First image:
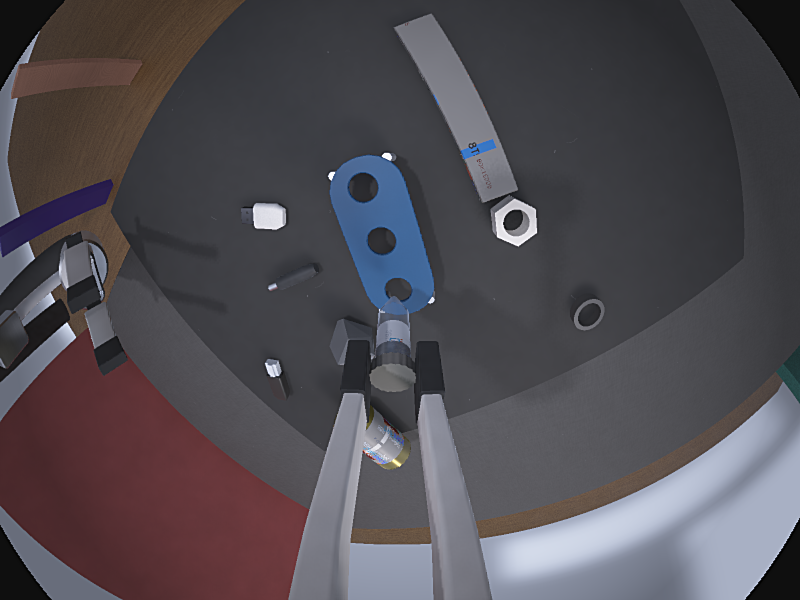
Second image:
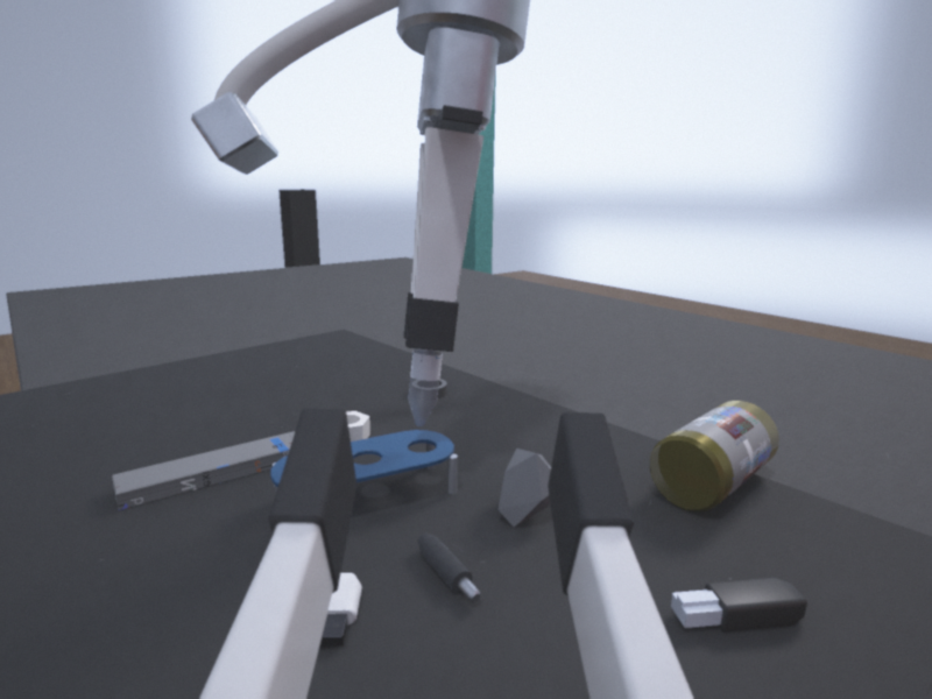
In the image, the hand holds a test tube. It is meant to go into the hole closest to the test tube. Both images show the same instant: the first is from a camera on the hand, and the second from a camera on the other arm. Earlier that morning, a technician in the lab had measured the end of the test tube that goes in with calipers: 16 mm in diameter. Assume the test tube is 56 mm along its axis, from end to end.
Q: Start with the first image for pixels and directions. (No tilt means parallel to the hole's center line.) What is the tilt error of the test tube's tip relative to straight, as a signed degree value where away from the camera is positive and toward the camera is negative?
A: -6°
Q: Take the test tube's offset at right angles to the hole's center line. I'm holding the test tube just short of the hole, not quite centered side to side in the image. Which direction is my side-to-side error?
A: Leftward.
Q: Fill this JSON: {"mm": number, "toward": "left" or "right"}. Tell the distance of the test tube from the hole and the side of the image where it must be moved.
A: {"mm": 1, "toward": "right"}
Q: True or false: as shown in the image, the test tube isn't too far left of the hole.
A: False
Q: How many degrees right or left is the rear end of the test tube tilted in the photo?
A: 8° right.
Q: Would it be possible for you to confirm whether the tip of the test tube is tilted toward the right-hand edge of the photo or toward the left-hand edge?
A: It is tilted toward the left-hand edge.
